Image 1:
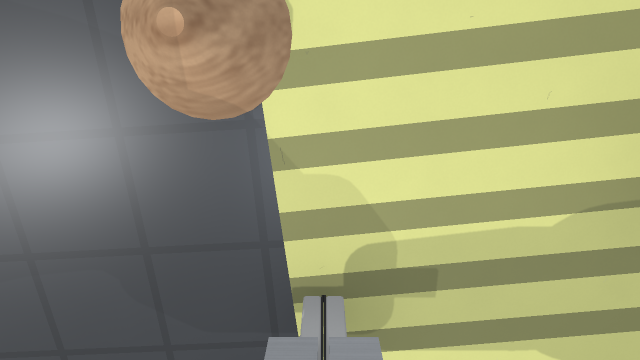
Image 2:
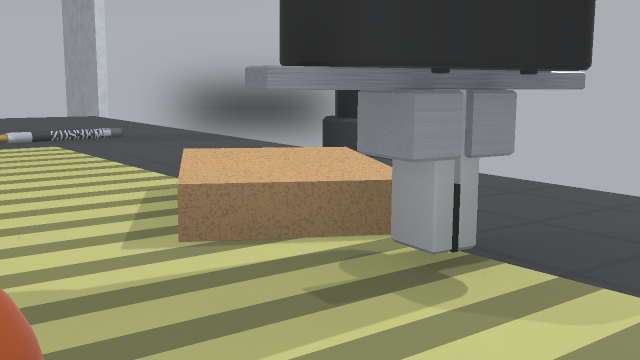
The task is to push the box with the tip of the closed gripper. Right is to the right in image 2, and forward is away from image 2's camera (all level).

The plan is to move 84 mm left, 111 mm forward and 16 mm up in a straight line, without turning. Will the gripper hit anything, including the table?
Yes.
